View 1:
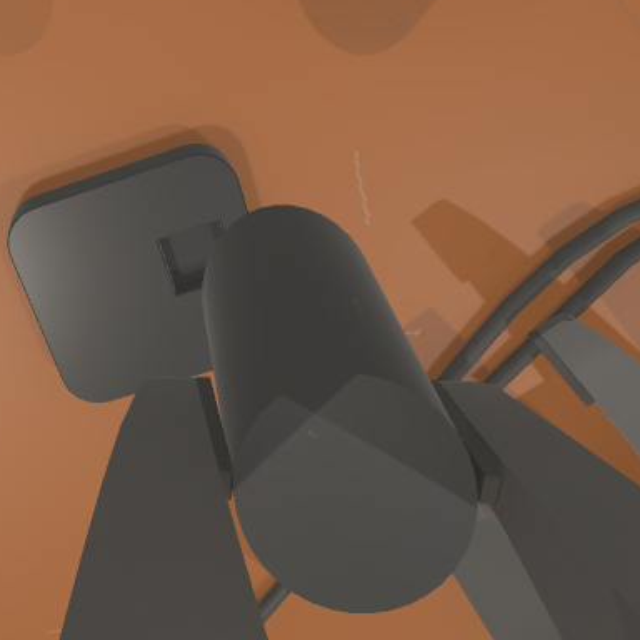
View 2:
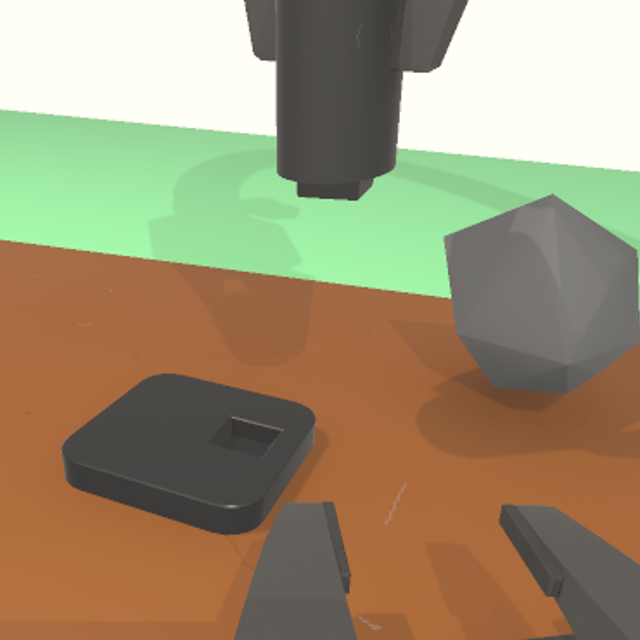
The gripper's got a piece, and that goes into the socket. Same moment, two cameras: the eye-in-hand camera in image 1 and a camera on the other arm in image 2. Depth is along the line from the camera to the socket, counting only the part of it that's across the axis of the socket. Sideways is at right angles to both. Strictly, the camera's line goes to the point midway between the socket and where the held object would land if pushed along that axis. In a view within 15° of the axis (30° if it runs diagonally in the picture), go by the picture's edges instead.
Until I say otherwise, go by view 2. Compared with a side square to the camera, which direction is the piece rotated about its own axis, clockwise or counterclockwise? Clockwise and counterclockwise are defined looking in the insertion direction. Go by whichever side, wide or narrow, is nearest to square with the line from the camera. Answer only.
clockwise
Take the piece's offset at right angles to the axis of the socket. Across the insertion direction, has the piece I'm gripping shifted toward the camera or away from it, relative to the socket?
It has shifted away from the camera.
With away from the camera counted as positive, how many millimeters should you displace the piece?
-14 mm
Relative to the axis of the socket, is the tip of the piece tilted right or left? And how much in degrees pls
right, 4.2°
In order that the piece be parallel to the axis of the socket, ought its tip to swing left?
yes
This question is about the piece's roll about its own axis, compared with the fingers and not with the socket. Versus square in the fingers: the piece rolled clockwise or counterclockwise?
counterclockwise
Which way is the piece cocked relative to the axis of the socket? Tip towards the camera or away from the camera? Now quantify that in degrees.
away, 2.0°
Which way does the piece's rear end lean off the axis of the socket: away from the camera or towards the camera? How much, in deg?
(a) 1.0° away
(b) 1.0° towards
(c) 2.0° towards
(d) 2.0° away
c
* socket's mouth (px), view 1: (197, 258)
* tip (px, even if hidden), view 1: (284, 290)
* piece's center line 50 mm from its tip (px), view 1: (352, 492)
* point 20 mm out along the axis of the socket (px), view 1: (208, 293)
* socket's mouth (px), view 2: (245, 435)
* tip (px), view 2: (335, 192)
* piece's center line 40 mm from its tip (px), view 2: (342, 7)
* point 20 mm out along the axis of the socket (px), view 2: (249, 373)
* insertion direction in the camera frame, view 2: [-0.04, 0.87, 0.50]
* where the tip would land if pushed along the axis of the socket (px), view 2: (311, 416)
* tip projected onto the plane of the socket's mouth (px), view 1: (227, 172)
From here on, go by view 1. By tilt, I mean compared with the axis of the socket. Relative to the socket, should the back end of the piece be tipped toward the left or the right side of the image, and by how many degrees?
Toward the right side, 3.5 degrees
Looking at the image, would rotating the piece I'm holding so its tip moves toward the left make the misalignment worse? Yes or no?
No
